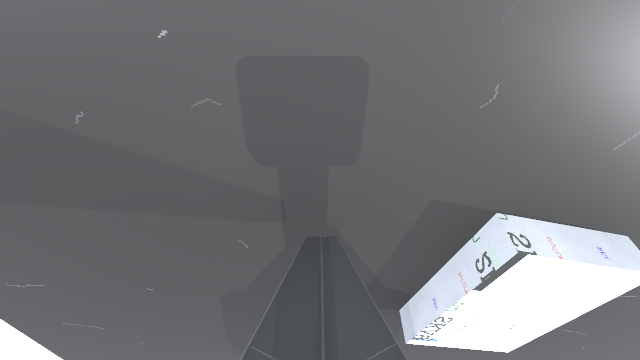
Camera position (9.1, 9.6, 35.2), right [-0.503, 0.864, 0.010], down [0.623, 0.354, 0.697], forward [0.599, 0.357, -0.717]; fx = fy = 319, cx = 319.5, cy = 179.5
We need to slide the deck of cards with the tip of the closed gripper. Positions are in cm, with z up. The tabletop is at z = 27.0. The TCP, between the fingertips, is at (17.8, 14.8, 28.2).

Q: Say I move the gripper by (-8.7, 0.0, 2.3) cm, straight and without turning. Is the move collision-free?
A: Yes

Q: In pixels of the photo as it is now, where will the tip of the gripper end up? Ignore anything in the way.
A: (588, 100)

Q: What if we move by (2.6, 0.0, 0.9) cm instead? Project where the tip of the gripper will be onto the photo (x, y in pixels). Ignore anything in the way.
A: (289, 295)

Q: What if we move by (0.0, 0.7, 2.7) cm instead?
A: (341, 320)

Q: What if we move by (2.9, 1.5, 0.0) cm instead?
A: (317, 286)
